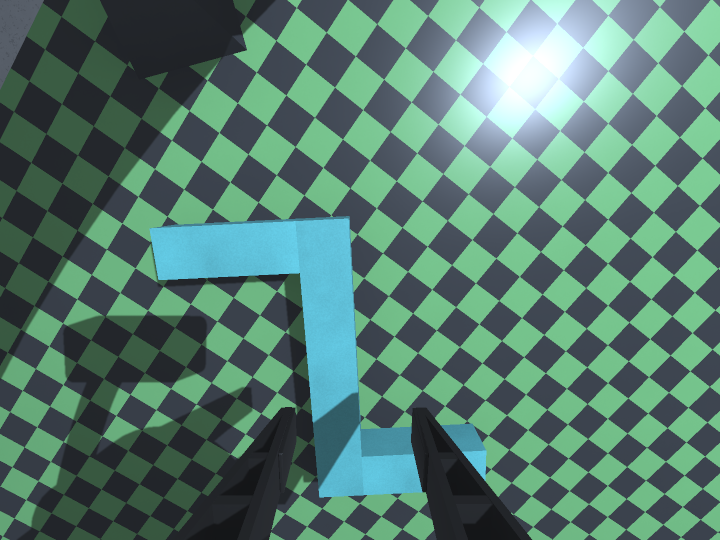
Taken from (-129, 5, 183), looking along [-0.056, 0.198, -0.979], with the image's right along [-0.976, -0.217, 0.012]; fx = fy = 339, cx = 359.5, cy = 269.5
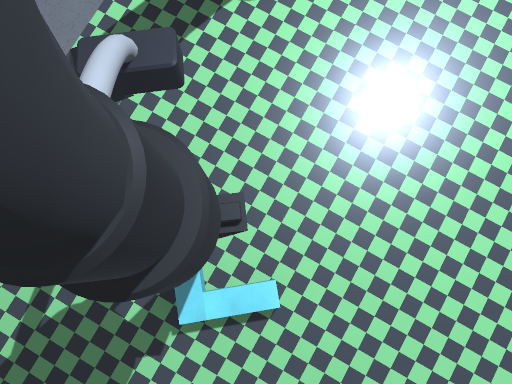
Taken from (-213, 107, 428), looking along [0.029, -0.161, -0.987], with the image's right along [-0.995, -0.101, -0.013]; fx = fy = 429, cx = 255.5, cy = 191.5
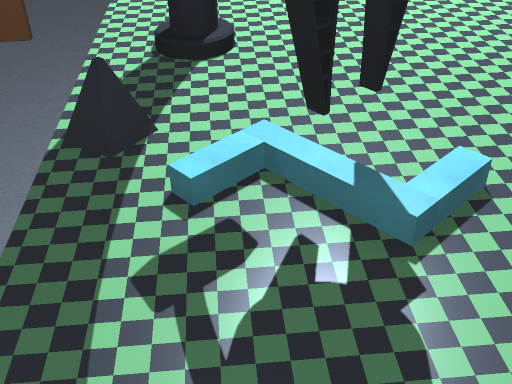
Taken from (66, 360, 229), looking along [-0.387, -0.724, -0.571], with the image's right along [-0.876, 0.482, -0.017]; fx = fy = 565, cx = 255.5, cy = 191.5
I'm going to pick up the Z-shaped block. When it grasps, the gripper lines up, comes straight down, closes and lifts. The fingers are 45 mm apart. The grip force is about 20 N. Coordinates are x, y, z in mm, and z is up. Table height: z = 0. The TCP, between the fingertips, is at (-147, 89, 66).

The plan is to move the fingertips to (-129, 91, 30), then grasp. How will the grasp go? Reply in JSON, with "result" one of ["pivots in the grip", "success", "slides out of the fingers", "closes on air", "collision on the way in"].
{"result": "closes on air"}

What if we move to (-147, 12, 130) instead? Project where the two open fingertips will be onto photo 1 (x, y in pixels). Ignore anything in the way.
(314, 266) and (590, 268)

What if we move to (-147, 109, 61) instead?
(289, 456) and (397, 456)
